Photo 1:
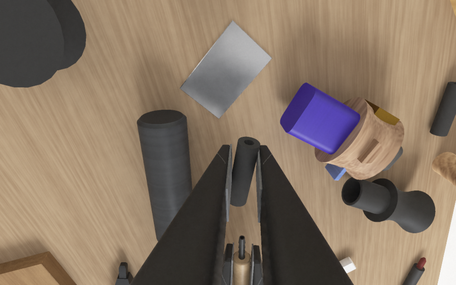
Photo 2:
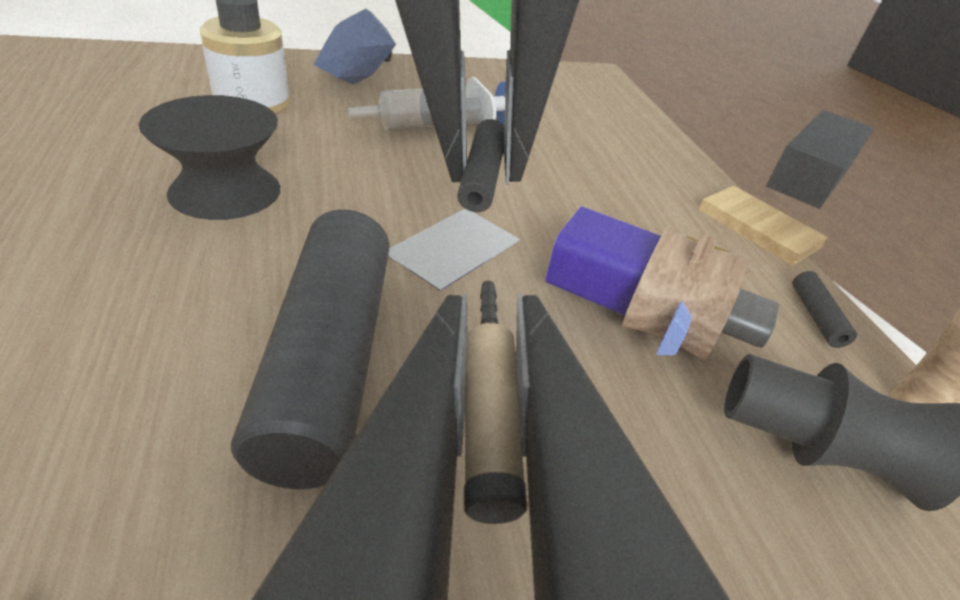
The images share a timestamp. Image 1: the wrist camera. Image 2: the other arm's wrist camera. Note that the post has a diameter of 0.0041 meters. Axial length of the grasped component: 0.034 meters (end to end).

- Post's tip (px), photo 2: (488, 285)
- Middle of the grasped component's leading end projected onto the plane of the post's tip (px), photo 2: (475, 275)
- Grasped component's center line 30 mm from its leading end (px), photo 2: (489, 140)
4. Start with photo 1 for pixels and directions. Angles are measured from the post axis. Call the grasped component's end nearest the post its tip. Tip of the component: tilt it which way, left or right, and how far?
9° to the right
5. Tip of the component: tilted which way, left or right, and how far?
9° to the left
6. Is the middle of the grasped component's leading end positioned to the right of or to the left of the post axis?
Left
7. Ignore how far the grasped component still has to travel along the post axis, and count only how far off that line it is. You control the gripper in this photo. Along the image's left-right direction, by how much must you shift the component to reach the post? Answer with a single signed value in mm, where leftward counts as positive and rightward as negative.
-3.0 mm
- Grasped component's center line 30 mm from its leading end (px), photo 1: (247, 150)
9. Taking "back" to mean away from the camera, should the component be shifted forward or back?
back
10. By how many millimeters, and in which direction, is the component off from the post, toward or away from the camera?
3.1 mm toward the camera
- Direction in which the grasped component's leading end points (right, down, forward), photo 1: [-0.15, 0.84, 0.53]
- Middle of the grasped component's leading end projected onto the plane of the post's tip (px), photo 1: (236, 241)
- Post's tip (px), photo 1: (242, 237)
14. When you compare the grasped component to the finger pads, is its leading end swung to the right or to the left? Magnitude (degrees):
Left, 9°
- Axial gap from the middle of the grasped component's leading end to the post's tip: 31.1 mm
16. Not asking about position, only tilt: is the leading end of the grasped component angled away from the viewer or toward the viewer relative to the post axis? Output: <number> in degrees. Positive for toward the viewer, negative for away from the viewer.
-1
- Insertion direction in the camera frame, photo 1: [0.01, 0.86, 0.51]
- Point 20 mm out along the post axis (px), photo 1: (242, 211)
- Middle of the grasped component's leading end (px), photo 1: (236, 200)
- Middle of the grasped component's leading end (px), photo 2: (474, 198)
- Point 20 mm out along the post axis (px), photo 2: (486, 232)
